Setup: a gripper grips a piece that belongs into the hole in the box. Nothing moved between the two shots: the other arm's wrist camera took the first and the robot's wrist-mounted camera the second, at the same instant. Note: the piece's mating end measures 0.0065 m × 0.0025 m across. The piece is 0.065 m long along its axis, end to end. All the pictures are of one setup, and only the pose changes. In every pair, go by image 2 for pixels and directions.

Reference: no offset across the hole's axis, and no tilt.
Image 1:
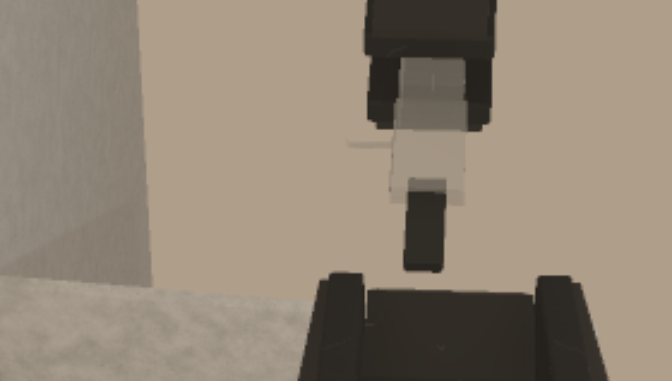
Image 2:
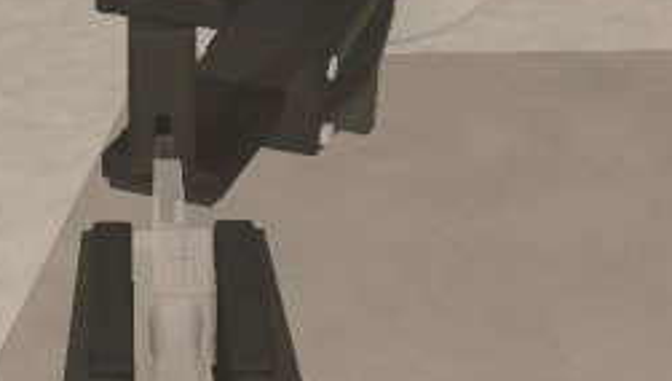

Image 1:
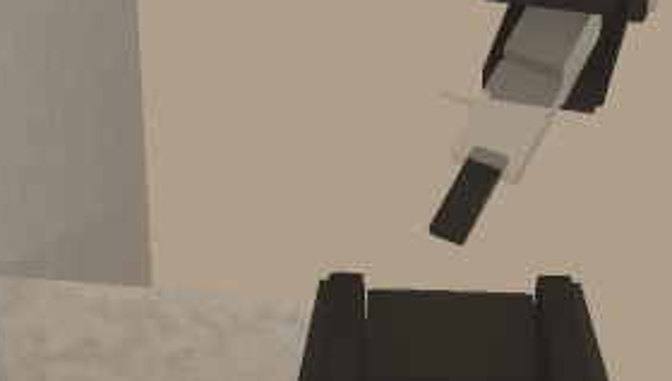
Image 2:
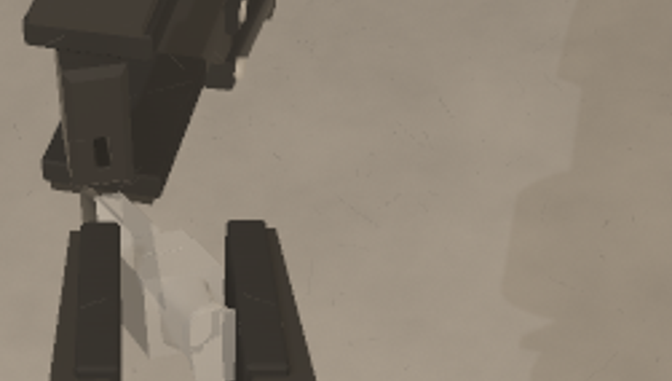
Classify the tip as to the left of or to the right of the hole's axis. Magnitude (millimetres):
4.2 mm left

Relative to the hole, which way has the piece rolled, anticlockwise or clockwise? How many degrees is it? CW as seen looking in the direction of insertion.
3° clockwise

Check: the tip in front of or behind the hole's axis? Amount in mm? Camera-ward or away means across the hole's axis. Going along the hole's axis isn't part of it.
3.7 mm in front

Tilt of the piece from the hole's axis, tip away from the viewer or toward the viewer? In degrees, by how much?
24° away

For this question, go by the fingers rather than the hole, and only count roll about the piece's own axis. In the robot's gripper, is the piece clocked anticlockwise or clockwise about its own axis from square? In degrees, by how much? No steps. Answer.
4° anticlockwise
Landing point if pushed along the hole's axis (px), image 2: [76, 141]
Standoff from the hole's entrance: 17.0 mm

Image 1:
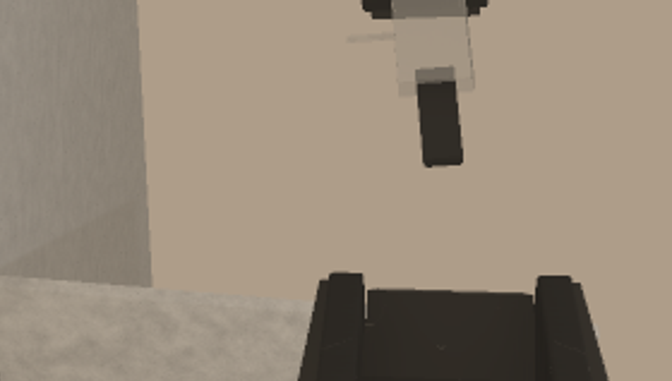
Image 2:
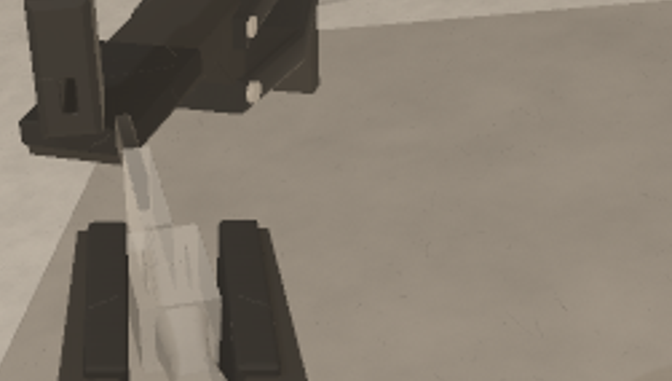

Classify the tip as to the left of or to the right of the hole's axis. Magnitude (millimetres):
9.3 mm right

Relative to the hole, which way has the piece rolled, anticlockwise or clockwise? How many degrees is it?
1° clockwise

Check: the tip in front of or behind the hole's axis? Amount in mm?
3.8 mm in front

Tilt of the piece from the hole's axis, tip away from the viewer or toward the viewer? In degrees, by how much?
6° toward

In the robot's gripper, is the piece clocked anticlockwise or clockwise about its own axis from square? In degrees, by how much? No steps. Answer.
3° anticlockwise
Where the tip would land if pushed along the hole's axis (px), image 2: [123, 77]
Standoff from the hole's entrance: 21.1 mm
